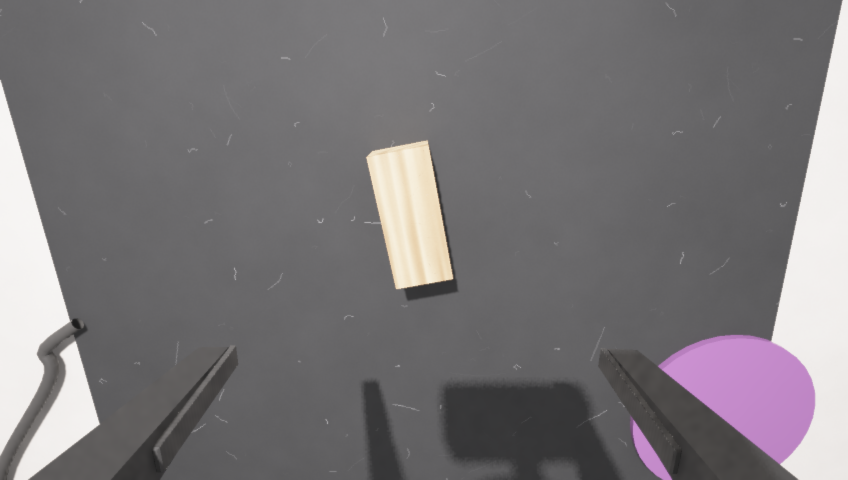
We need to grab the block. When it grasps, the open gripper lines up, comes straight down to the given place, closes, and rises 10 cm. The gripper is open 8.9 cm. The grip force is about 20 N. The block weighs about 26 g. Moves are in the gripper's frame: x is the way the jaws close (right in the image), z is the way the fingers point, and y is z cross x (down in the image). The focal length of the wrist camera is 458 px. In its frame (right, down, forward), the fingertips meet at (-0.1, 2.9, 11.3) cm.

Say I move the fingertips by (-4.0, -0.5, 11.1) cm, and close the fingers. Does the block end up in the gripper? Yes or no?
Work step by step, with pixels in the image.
Open fingertips: (241, 219) and (429, 221)
Their height above the table: 1.6 cm
Way in: a finger hits the block at (430, 231).
Answer: No

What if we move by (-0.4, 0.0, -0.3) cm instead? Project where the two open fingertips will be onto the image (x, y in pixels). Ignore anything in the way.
(214, 360) and (584, 362)

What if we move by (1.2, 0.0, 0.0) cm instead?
(286, 354) and (646, 357)

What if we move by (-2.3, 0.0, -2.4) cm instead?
(71, 417) and (525, 420)
